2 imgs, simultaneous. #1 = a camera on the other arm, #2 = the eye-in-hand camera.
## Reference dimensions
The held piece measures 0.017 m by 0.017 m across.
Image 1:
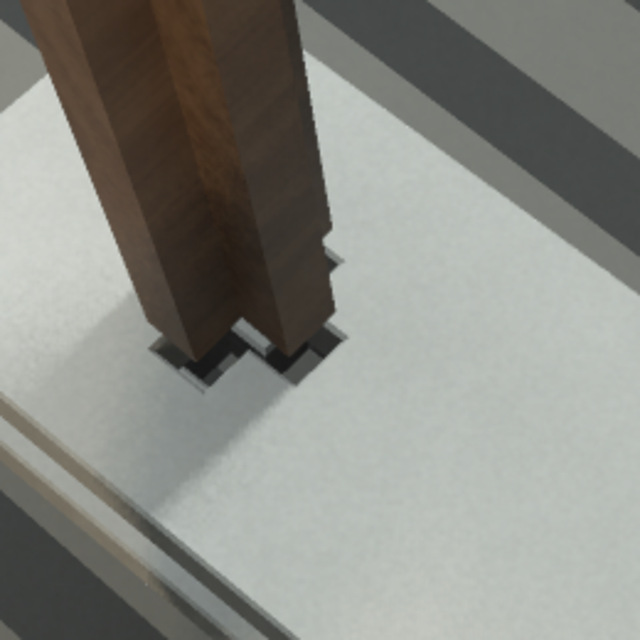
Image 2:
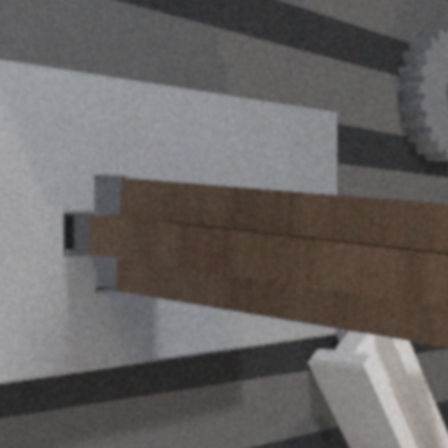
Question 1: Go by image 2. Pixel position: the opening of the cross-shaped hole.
(112, 233)
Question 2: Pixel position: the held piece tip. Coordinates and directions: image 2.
(128, 234)
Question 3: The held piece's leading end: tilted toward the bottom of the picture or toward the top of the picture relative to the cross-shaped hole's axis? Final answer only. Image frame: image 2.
Up
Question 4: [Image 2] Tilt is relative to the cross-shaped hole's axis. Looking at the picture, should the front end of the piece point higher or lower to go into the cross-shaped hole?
lower
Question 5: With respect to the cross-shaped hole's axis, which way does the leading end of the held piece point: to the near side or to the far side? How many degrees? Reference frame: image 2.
3 degrees to the near side
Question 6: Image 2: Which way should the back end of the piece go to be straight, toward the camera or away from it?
Toward the camera, by 3°.
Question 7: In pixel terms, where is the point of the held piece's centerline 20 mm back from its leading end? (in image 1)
(204, 144)
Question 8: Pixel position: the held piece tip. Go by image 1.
(242, 280)
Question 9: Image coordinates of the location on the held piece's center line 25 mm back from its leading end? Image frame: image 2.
(255, 250)
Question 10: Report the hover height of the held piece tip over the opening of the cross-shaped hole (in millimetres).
4
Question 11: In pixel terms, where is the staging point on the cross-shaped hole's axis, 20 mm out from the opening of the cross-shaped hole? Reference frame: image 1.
(215, 157)
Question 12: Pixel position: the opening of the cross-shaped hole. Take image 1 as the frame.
(247, 304)
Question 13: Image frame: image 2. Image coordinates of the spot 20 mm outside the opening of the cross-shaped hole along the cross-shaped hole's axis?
(205, 236)
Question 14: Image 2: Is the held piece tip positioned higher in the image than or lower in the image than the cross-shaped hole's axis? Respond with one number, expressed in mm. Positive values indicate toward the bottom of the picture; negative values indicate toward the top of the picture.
0
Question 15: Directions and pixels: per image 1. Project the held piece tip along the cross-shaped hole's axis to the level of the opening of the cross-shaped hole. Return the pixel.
(247, 304)
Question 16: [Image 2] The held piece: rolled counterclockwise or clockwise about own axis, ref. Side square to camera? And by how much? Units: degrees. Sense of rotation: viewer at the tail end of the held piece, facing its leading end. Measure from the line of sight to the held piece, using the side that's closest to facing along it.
5 degrees counterclockwise
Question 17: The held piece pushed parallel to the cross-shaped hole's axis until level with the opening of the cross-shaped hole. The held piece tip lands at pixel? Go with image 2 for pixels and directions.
(112, 233)
